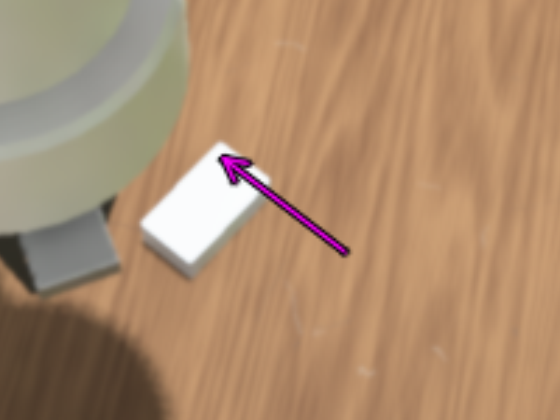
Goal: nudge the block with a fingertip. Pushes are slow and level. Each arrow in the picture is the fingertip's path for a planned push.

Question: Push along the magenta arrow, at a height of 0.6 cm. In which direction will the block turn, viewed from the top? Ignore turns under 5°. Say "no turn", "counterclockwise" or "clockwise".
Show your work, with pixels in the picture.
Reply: The push goes from (344, 251) to (223, 158).
In the picture, it goes mostly left.
The center of mass is at (206, 210).
The push's line passes above the center of mass.
Pushing left, above the center of mass, turns it counterclockwise.
Answer: counterclockwise
